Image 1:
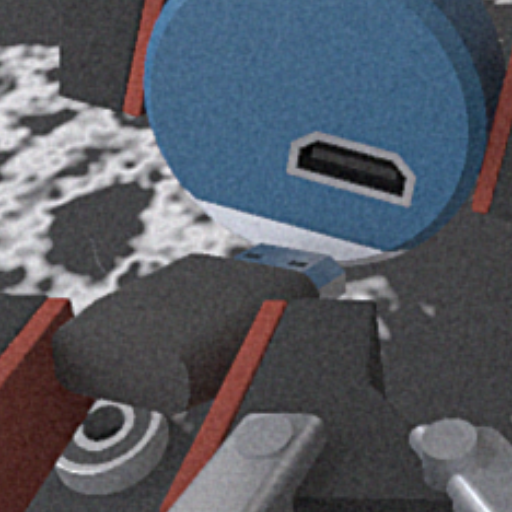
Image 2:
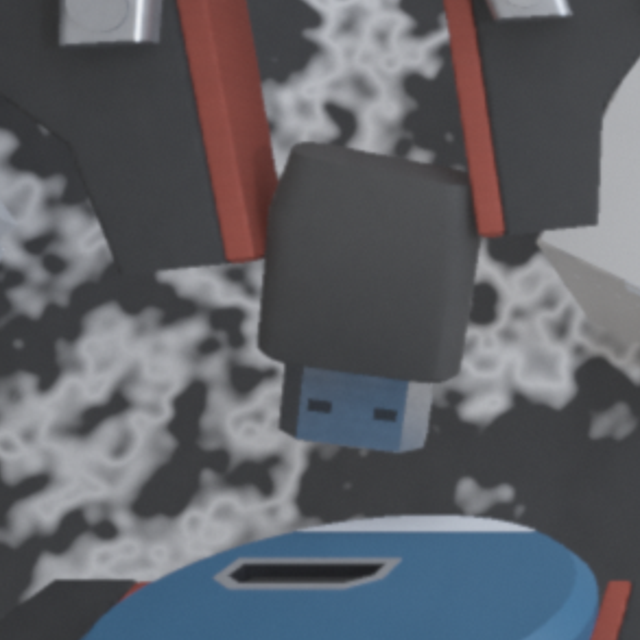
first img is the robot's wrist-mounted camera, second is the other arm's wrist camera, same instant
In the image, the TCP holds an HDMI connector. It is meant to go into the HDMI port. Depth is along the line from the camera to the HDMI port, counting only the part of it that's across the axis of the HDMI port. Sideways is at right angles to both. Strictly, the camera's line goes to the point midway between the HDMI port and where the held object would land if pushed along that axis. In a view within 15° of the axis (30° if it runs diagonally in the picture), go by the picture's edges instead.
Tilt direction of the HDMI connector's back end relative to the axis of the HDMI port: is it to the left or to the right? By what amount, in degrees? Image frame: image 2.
Right, 10 degrees

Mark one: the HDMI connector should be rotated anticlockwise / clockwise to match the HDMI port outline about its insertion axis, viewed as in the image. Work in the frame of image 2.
clockwise

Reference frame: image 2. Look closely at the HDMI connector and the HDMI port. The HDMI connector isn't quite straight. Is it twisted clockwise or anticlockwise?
anticlockwise

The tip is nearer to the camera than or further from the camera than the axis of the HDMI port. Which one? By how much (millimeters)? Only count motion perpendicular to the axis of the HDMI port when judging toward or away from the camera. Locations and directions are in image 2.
Further, 7.2 mm

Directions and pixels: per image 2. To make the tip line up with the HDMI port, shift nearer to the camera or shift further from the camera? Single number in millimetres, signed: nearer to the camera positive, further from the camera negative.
7.2

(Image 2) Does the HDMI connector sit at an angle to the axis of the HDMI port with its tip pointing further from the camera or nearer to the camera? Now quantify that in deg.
Further, 12 degrees

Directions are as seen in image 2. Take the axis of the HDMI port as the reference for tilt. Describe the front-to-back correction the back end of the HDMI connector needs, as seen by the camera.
Leaning away from the camera

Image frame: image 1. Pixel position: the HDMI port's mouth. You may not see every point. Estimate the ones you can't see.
(352, 166)

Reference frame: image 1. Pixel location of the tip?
(296, 265)

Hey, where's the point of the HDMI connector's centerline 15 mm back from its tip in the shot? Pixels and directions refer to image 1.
(216, 312)

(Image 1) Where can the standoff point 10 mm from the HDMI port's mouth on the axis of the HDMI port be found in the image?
(325, 202)

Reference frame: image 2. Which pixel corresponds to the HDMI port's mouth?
(303, 573)

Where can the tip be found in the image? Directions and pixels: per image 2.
(352, 438)

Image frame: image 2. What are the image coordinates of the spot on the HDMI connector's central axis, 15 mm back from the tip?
(368, 305)

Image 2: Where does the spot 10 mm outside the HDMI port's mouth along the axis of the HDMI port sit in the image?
(292, 477)

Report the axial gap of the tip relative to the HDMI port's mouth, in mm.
11.2 mm

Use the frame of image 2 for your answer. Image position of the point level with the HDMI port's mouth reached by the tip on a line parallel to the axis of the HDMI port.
(362, 538)

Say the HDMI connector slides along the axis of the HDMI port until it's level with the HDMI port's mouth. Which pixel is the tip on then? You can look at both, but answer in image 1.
(327, 221)

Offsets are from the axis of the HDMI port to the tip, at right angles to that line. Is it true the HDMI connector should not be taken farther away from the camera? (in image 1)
Yes
